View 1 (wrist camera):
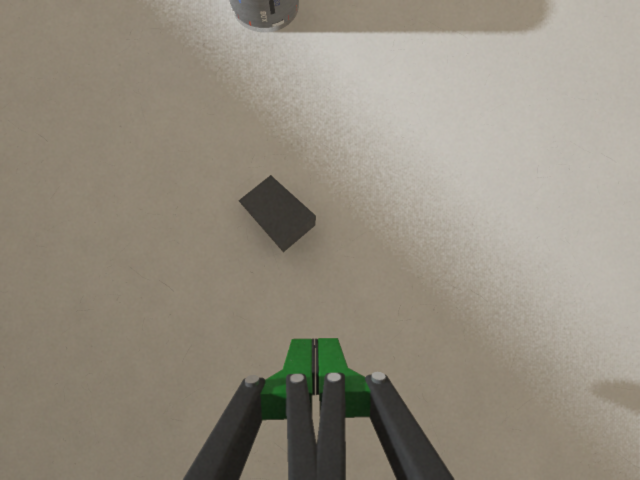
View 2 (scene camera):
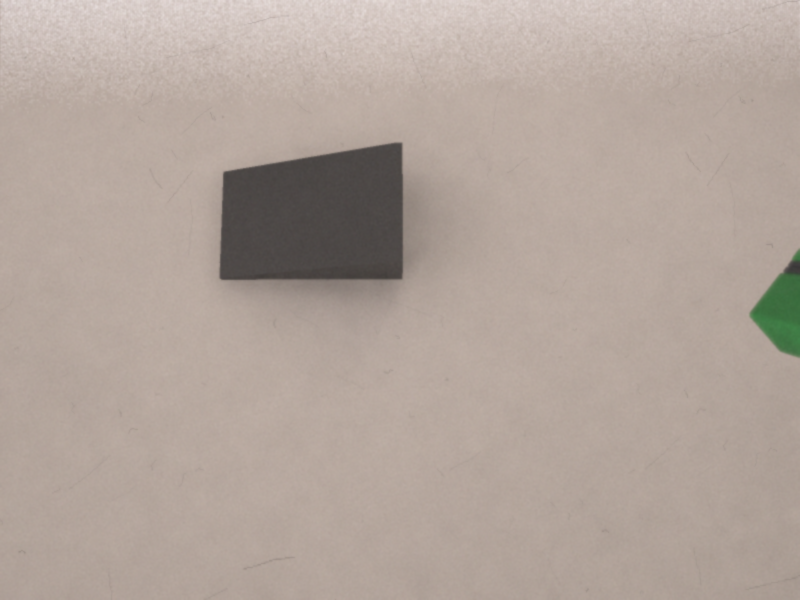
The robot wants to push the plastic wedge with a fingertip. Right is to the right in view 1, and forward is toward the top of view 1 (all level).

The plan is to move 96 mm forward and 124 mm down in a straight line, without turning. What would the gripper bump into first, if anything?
The plastic wedge
